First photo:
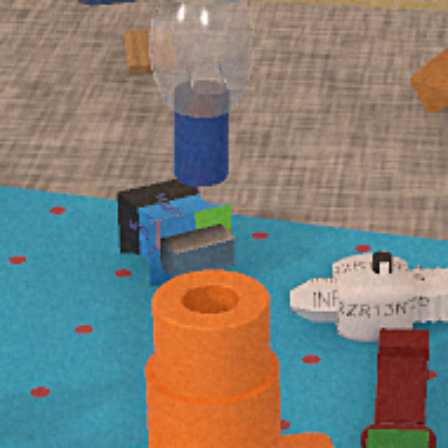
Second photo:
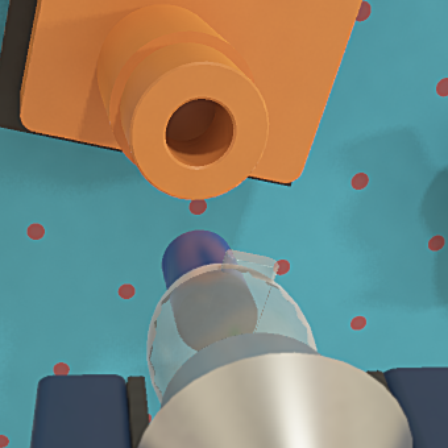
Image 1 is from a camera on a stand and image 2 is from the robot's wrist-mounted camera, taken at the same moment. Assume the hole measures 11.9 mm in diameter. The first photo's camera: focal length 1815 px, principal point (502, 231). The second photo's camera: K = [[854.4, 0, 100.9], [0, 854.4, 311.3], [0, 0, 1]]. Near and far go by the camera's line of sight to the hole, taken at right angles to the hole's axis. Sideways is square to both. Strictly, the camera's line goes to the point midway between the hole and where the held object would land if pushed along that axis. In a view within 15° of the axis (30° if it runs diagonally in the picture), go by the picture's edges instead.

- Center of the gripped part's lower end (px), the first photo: (201, 175)
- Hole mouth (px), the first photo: (211, 297)
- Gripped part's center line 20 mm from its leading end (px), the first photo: (201, 87)
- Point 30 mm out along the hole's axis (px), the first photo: (208, 169)
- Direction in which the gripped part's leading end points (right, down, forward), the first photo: [-0.09, 0.88, 0.47]
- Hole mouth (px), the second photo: (199, 134)
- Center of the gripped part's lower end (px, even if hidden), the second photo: (196, 261)
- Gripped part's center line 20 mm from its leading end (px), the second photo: (217, 321)
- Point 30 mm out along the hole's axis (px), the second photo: (237, 194)
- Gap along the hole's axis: 21.3 mm
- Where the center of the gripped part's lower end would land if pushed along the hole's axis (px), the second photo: (176, 212)
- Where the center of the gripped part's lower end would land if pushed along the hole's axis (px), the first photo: (203, 263)
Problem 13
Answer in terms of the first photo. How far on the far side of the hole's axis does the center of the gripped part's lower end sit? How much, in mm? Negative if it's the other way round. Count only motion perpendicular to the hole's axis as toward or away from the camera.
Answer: 14.7
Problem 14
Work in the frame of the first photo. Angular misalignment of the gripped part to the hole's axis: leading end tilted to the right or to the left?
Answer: Left
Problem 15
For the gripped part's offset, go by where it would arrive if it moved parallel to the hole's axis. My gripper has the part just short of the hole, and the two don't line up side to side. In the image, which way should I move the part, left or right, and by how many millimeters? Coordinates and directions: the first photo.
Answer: Right, 1.5 mm
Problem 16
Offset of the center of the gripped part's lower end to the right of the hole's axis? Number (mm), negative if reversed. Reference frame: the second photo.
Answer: -9.9
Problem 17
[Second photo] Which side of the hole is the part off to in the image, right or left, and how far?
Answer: Left, 9.9 mm
